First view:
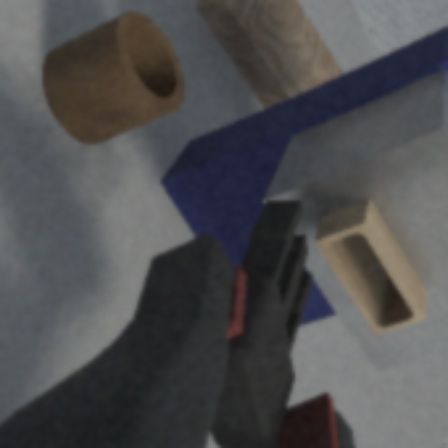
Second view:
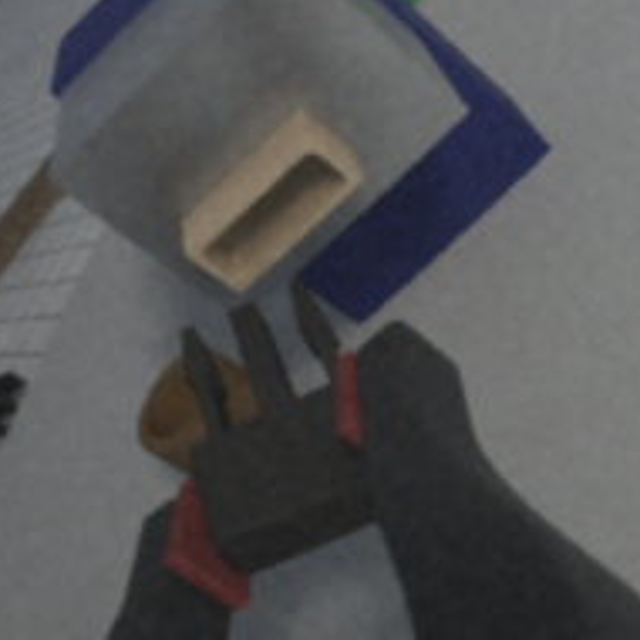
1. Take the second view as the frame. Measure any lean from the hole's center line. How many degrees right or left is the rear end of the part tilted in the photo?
5° right.

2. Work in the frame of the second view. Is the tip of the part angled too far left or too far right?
Too far left

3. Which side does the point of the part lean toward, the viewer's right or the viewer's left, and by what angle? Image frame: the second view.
The viewer's left, 5°

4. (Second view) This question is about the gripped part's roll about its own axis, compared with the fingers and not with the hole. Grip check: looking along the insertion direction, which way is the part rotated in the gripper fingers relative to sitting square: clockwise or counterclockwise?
Clockwise

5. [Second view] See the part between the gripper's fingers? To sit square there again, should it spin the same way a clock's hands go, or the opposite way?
It should spin the opposite way to a clock's hands, by 23°.

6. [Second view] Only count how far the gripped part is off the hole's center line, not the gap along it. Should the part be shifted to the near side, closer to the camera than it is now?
Yes

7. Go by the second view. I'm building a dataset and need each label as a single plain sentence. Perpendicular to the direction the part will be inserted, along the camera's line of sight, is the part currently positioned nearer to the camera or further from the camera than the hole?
It is positioned further from the camera.

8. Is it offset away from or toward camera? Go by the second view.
Away

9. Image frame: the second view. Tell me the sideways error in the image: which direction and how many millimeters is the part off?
Left, 6 mm

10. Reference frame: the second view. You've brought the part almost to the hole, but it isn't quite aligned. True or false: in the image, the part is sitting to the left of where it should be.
True

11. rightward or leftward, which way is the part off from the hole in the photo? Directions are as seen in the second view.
leftward

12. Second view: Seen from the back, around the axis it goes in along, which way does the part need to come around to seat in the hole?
Counterclockwise

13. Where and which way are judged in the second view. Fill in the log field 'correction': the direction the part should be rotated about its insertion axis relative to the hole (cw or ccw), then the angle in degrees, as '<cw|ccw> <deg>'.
ccw 24

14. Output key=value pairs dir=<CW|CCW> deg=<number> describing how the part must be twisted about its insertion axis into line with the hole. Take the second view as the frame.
dir=CCW deg=24
